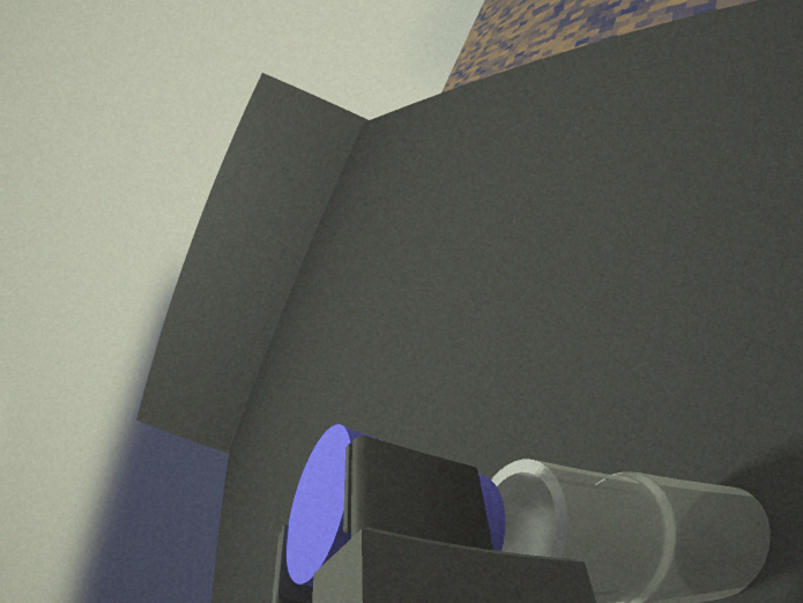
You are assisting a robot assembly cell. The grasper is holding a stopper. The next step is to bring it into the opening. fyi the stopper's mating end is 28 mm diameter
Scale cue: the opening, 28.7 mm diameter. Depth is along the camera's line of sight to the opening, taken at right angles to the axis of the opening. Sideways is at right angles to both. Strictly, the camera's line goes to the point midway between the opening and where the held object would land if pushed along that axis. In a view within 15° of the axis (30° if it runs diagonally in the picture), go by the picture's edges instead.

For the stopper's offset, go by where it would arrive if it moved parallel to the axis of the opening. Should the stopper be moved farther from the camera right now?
Yes
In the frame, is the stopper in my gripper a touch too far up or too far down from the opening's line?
down
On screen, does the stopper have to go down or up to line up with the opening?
Up
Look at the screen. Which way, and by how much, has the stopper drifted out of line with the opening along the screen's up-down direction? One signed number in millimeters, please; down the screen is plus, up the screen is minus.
+2.0 mm
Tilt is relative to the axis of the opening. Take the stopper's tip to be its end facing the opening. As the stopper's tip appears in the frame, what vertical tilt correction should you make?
Tip tilted up
